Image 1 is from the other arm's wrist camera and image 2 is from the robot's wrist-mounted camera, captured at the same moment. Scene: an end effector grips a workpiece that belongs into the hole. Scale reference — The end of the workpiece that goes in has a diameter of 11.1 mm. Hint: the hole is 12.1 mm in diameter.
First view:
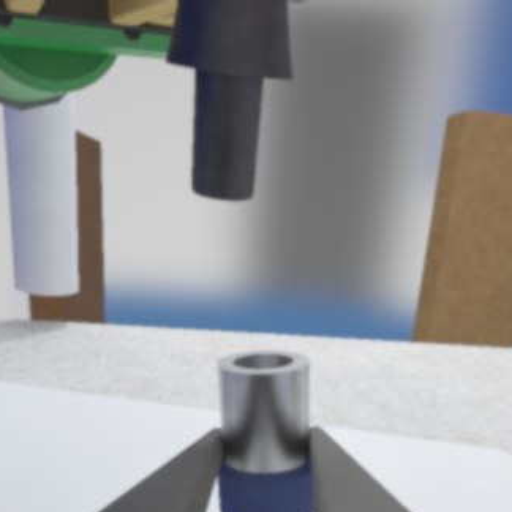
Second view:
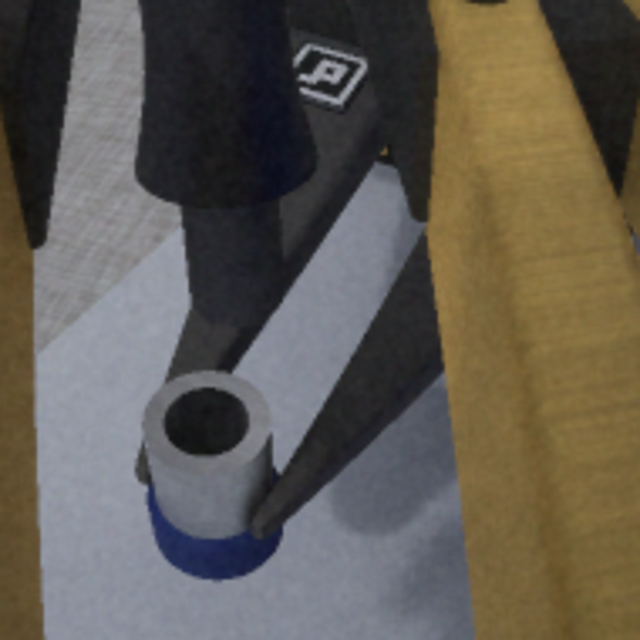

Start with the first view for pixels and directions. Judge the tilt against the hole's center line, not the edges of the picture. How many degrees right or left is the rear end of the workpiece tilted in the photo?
7° right.
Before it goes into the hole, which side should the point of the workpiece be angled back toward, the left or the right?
It should be angled back toward the right.
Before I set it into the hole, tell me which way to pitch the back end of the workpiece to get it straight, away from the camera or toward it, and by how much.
Away from the camera by 12°
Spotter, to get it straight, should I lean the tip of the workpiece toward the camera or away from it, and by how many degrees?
Toward the camera, 12°
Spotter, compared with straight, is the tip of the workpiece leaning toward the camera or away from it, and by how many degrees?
Away from the camera, 12°
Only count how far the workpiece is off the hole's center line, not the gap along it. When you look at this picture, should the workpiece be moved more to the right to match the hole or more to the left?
right
